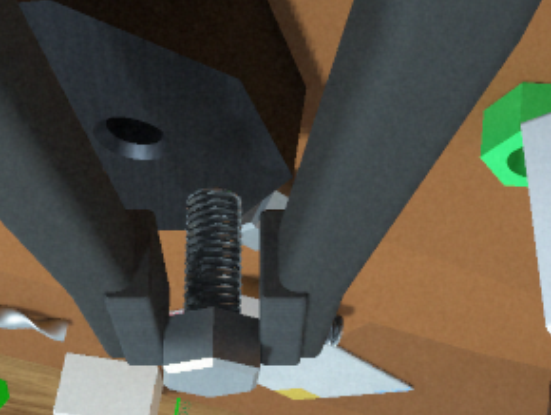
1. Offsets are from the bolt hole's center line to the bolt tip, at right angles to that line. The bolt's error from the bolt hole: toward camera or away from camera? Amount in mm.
Away from camera, 2 mm.
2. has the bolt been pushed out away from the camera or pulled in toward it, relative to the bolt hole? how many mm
pushed out away from the camera, 2 mm
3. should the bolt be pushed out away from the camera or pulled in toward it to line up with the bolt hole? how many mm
pulled in toward the camera, 2 mm
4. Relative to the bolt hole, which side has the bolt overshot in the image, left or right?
Right
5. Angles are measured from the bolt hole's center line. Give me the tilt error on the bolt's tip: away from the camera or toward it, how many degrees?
Away from the camera, 4.6°
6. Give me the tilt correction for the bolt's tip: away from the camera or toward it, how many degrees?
Toward the camera, 4.6°
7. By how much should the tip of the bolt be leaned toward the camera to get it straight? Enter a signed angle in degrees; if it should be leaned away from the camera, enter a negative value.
4.6°
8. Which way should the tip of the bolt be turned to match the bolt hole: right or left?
Right
